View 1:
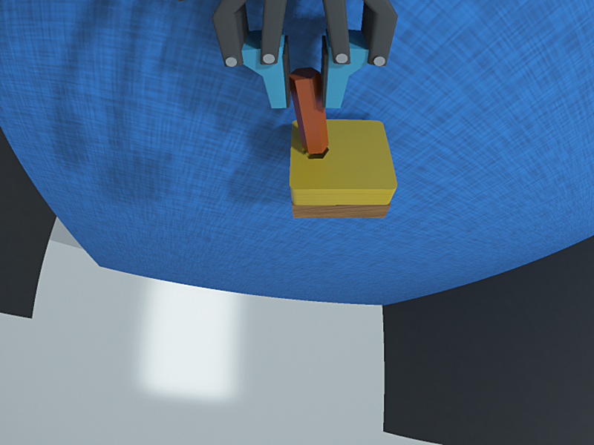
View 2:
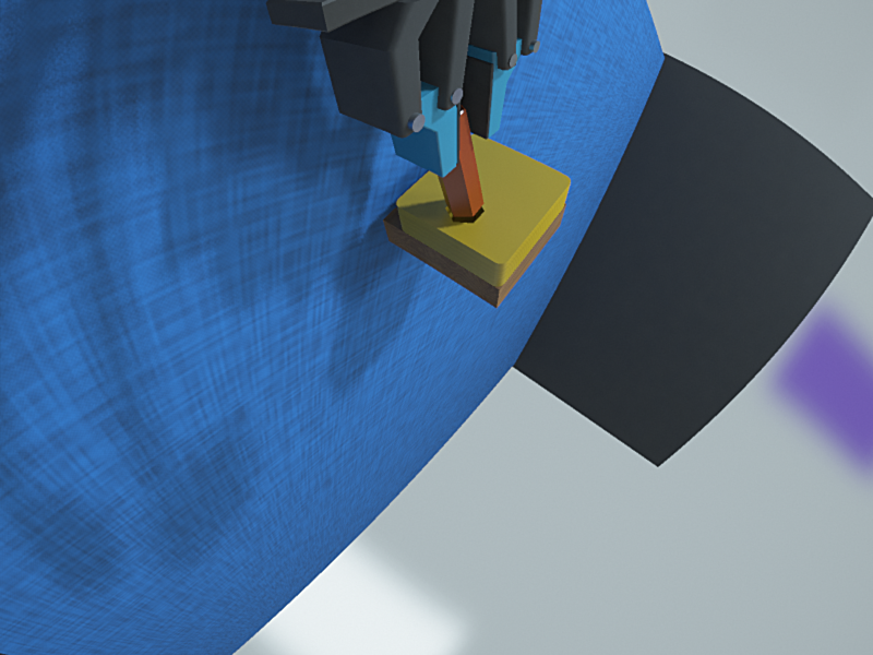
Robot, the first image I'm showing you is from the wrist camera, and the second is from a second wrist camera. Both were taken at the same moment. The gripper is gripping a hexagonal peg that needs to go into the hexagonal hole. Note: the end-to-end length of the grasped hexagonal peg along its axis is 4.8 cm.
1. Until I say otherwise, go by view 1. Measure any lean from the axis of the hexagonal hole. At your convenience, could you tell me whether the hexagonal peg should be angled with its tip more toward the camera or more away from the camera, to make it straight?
Away
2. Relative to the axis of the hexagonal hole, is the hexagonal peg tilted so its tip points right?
Yes
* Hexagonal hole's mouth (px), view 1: (315,149)
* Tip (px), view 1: (315,146)
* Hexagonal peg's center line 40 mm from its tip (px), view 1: (306,87)
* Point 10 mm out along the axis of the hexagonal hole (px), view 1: (315,138)
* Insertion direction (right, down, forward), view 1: [0.06, 0.43, 0.90]
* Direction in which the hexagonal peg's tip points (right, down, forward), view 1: [0.16, 0.52, 0.84]
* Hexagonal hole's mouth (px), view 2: (464,209)
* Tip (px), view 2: (465,204)
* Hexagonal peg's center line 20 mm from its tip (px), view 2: (456,170)
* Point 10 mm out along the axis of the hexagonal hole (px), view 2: (464,193)
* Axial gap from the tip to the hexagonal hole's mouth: 3 mm
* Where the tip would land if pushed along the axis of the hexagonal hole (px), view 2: (465,209)
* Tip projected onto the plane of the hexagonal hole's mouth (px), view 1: (315,149)
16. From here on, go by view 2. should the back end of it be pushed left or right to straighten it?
right
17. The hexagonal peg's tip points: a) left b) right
b
